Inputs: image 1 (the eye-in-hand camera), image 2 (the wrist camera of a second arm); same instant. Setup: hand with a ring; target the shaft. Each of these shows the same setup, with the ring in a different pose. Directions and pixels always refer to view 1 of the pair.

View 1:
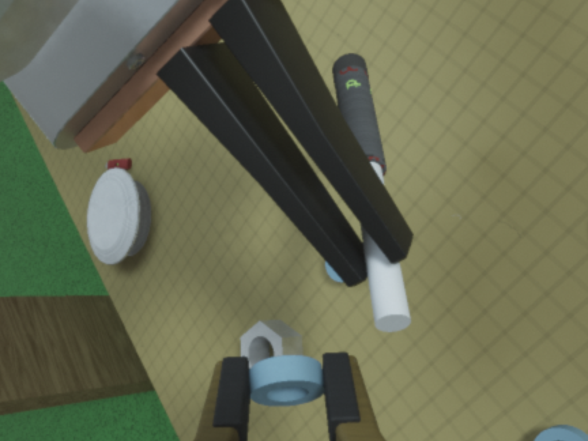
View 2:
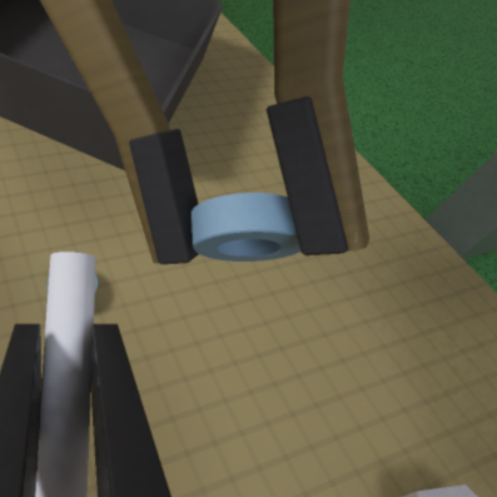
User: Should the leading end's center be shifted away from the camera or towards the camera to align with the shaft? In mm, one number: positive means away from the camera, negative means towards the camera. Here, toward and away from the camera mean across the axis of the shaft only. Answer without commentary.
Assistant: -16.4

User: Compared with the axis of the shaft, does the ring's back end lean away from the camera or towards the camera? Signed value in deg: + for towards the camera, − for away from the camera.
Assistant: -4

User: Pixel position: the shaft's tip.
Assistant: (392, 323)

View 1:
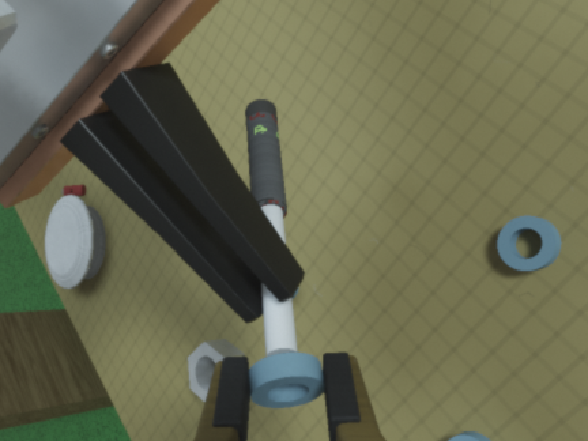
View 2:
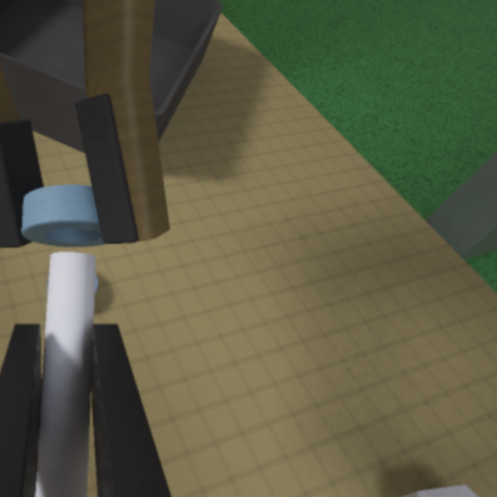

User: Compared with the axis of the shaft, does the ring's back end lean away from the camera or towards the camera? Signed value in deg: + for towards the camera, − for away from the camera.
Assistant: 0

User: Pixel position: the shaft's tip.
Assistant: (282, 355)

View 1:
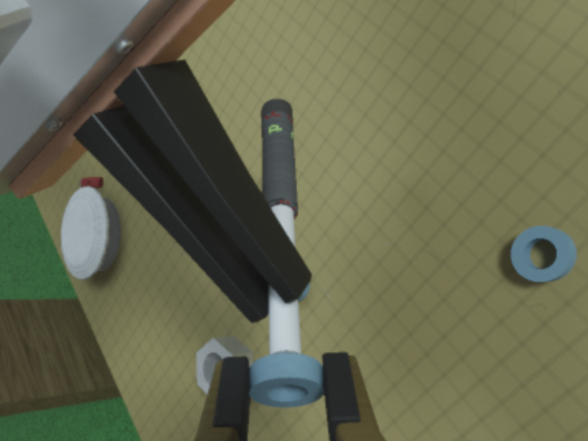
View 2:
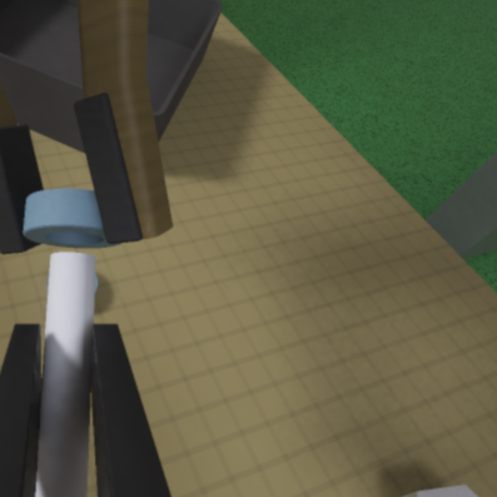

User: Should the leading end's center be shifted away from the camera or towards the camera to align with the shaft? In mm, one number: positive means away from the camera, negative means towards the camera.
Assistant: 0.0

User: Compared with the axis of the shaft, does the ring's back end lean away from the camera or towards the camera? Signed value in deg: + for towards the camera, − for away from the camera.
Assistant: 0

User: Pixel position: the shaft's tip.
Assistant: (285, 357)

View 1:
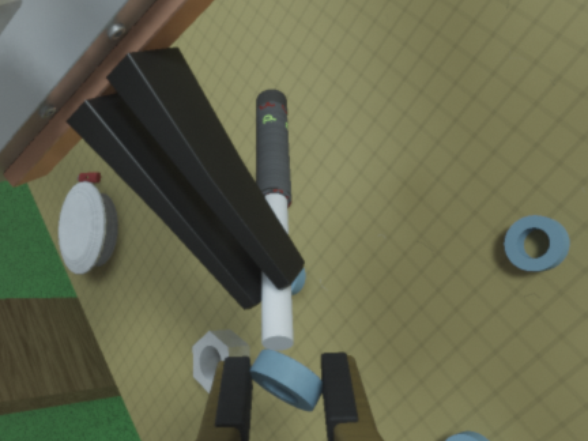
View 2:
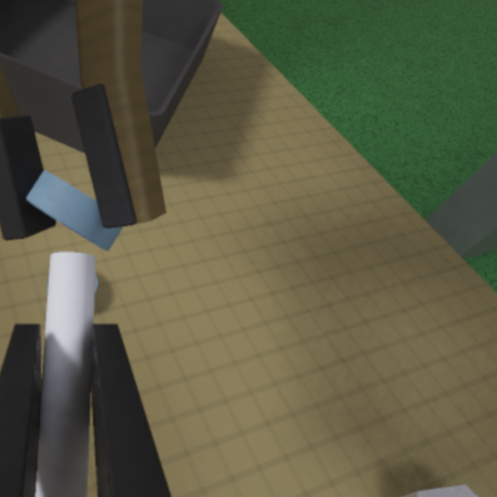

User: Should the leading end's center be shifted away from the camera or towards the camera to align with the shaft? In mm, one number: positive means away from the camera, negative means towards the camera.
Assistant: -2.0

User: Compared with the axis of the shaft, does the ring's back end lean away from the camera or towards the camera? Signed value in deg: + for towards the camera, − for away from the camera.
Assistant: -9

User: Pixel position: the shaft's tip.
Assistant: (277, 343)

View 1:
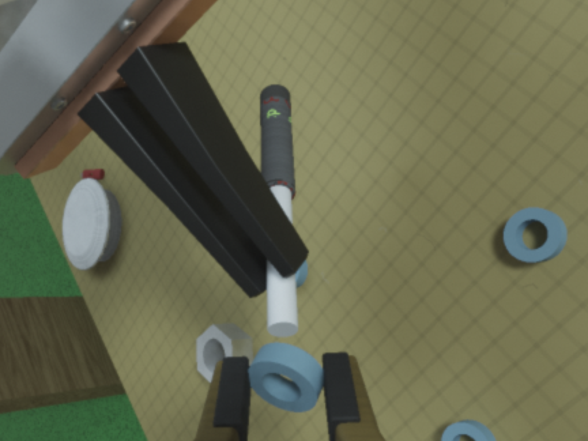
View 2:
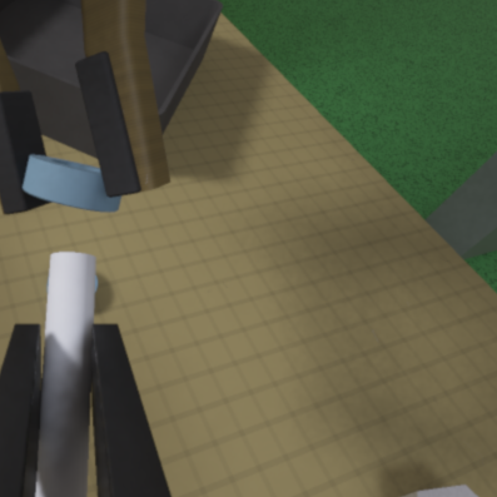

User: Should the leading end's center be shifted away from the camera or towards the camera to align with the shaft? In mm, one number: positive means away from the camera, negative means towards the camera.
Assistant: -0.2

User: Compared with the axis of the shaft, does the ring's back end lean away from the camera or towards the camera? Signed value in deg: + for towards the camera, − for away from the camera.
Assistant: +13

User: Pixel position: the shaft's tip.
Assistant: (282, 329)

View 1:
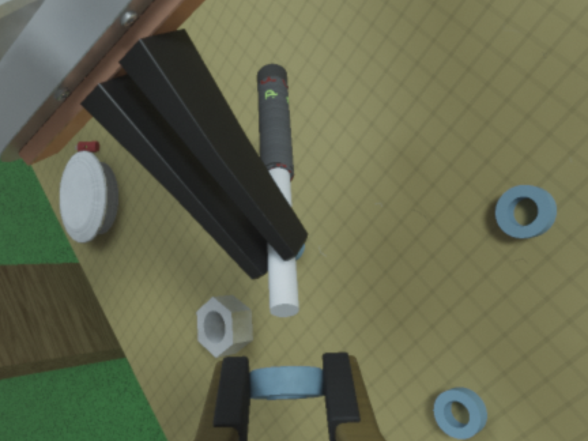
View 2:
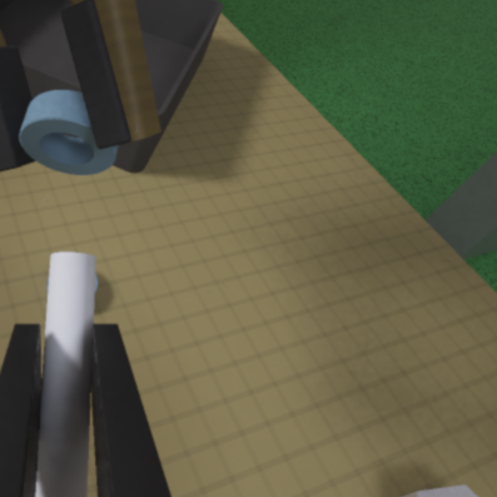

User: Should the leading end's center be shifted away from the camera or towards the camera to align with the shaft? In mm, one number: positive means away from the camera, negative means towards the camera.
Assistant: +4.7

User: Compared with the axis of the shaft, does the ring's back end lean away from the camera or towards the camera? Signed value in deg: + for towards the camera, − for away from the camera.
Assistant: -14

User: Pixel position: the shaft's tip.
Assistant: (284, 310)
